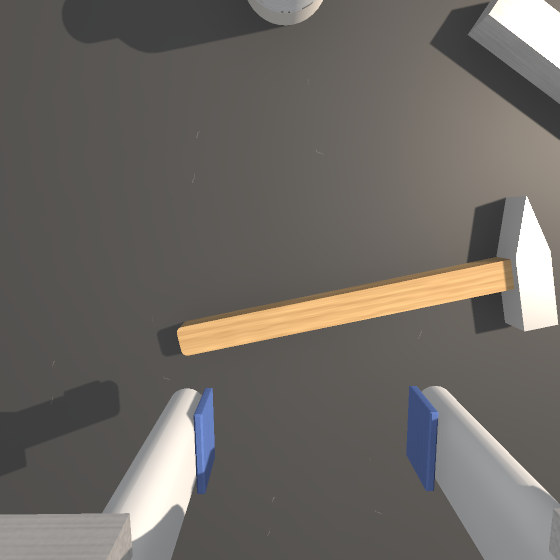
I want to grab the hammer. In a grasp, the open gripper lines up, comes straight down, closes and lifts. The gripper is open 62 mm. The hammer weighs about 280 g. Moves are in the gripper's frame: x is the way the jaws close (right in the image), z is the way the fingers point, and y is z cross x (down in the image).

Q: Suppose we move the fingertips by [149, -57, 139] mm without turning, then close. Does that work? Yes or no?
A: Yes

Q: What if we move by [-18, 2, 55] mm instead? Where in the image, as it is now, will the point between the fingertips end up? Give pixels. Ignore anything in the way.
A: [262, 366]

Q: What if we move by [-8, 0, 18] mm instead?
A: [284, 397]

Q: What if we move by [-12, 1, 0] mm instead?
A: [271, 425]

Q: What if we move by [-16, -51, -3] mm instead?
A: [257, 266]
